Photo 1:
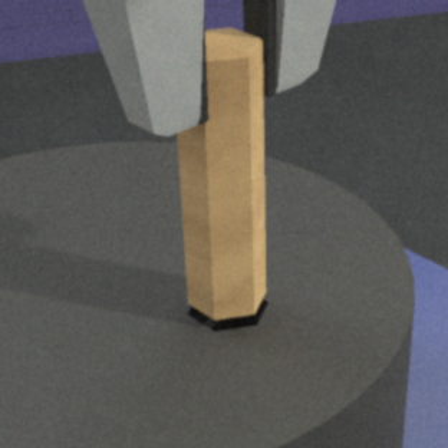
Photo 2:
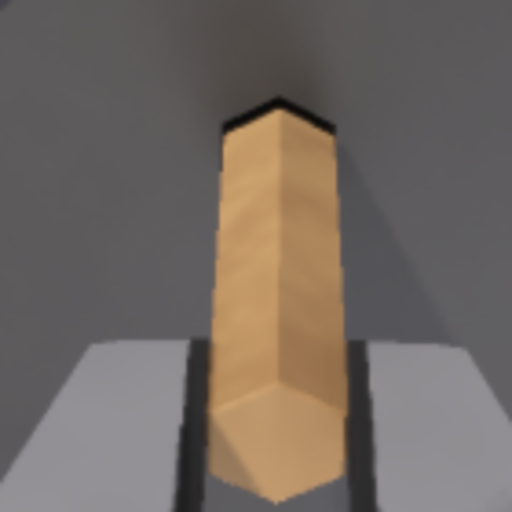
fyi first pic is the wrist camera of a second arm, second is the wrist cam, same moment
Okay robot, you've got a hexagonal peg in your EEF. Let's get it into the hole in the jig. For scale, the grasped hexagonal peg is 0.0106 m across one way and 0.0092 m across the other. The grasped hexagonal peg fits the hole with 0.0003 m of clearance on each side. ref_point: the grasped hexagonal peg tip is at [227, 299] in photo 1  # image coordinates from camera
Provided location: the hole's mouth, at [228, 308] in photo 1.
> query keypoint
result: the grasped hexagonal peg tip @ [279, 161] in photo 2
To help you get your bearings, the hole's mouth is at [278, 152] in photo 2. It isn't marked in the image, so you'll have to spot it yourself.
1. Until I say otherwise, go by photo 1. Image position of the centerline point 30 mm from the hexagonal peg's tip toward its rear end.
[219, 87]

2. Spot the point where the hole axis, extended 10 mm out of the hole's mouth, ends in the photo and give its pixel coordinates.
[225, 244]

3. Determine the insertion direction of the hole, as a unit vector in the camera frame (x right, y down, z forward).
[0.02, 0.80, 0.59]

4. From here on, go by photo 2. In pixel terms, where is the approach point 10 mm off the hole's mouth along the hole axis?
[277, 218]

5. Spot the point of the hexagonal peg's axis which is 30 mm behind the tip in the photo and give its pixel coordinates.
[277, 392]

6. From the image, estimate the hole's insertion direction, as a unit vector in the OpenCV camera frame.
[-0.01, -0.52, 0.85]

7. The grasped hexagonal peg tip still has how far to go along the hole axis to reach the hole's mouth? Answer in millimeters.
1 mm

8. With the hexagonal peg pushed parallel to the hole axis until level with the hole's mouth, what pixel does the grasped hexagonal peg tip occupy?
[279, 152]

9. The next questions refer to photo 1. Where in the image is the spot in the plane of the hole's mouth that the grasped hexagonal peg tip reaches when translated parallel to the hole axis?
[227, 308]
